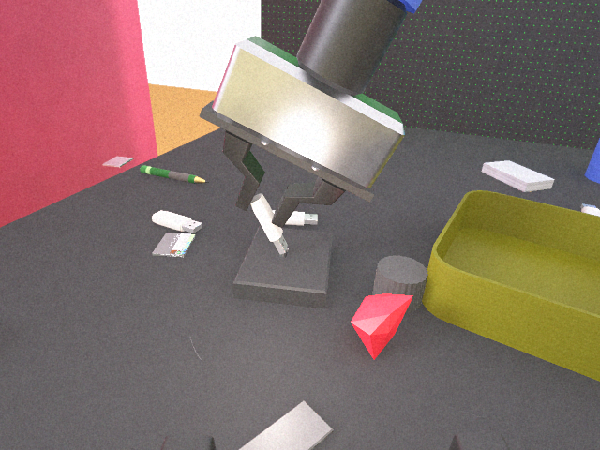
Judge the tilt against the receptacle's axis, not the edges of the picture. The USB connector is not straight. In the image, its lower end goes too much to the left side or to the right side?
right

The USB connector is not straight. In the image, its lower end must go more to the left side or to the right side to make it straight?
left

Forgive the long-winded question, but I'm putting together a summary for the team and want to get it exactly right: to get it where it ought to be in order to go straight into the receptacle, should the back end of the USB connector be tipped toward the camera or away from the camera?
Toward

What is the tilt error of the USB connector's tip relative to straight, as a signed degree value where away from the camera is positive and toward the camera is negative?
-5°
